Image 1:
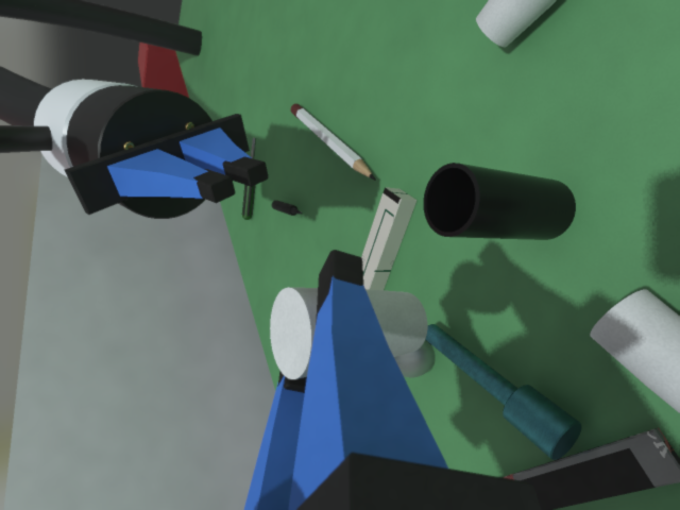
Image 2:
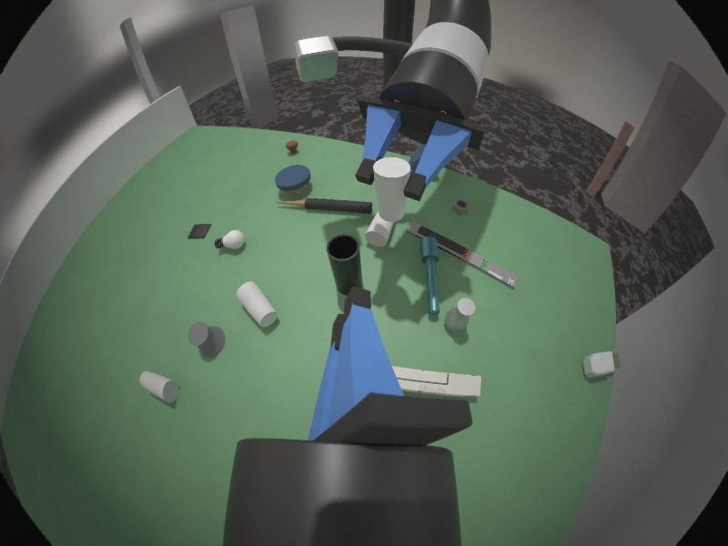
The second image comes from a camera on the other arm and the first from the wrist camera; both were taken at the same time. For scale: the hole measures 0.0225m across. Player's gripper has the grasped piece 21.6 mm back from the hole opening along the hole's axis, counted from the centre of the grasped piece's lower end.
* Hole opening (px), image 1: [449, 200]
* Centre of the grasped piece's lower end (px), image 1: [405, 321]
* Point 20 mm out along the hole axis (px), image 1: [405, 195]
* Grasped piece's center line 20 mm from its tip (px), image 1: [354, 326]
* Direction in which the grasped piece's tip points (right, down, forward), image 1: [0.83, 0.03, 0.56]
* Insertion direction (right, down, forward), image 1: [0.84, 0.01, 0.54]
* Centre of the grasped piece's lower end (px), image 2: [391, 212]
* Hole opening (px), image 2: [342, 247]
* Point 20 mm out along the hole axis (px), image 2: [339, 230]
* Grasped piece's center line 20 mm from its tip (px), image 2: [391, 192]
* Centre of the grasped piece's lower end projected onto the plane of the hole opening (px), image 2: [390, 231]
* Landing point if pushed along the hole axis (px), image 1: [453, 316]

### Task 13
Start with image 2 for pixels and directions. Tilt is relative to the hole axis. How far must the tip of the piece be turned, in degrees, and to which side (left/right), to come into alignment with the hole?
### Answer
2 degrees, left

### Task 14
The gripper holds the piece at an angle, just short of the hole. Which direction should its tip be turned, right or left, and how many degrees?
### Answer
Left, 2 degrees

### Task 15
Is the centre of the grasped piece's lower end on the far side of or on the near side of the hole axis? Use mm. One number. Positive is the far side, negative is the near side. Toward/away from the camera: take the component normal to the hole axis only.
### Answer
13.6

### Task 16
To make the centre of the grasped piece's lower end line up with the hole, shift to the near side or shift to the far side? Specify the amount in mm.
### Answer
13.6 mm to the near side

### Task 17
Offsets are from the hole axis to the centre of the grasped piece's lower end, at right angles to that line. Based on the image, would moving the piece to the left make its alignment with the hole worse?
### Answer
No

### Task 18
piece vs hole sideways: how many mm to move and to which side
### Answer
37.9 mm, left

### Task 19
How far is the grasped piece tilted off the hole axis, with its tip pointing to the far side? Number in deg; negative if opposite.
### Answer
-1

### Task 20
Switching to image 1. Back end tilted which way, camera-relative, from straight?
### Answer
Toward the camera.

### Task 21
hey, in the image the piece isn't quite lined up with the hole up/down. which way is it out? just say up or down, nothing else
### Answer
down

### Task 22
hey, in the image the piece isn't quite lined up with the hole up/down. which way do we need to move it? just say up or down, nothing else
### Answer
up
